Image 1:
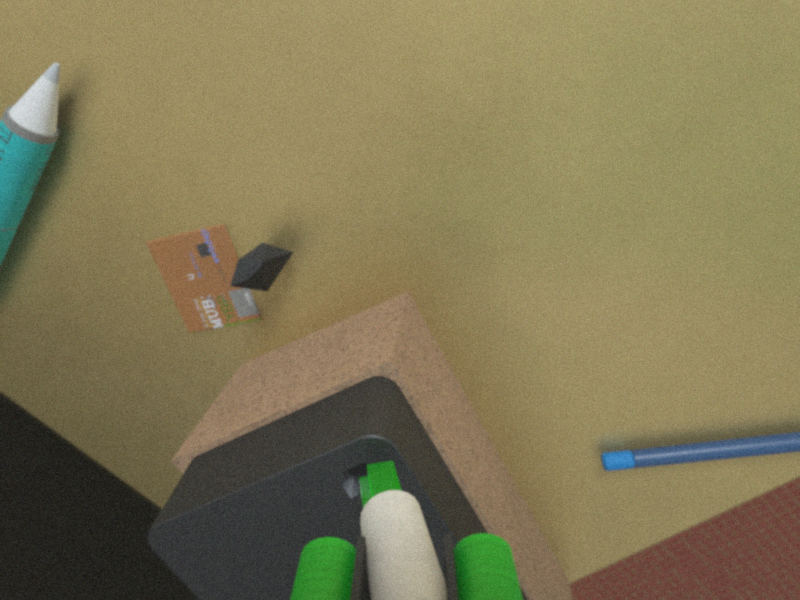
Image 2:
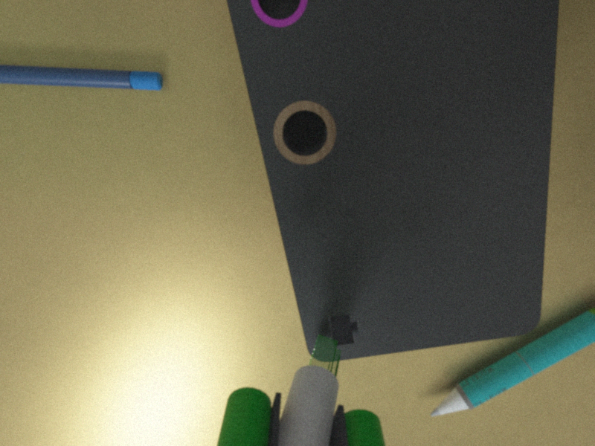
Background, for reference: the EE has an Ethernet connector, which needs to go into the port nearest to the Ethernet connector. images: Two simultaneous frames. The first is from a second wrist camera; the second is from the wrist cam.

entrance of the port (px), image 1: [364, 483]
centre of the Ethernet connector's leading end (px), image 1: [381, 482]
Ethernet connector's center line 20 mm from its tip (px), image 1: [394, 537]
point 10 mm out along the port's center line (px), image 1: [361, 511]
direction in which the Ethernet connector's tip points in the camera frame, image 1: [-0.18, -0.26, 0.95]
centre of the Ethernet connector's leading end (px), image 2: [324, 349]
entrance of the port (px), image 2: [341, 330]
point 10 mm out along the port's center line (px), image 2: [344, 350]
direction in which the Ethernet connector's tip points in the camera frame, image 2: [0.24, -0.42, 0.87]
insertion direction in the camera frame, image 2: [0.02, -0.38, 0.93]
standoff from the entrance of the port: 5 mm
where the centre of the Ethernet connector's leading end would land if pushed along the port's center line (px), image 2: [323, 338]
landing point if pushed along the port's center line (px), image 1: [382, 467]
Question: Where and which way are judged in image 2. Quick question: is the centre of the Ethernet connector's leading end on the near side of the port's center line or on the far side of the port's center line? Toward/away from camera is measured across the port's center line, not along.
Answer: far side
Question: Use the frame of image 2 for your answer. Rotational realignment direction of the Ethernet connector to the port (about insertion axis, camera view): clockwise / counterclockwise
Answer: counterclockwise
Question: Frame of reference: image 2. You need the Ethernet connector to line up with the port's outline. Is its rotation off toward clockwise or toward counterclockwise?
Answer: It's off toward clockwise.
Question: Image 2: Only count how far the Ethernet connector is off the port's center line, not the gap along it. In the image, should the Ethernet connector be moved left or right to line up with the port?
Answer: Right
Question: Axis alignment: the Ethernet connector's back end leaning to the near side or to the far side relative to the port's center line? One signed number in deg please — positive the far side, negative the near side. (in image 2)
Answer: 2
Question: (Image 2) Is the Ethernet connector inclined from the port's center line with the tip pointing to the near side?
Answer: yes
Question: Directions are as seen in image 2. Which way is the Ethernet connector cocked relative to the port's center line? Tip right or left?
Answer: right
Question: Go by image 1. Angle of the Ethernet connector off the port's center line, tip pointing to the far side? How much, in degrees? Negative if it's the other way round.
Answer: 8
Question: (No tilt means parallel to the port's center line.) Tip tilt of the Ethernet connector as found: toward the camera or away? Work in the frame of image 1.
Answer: As found, the tip is tilted 8° away from the camera.
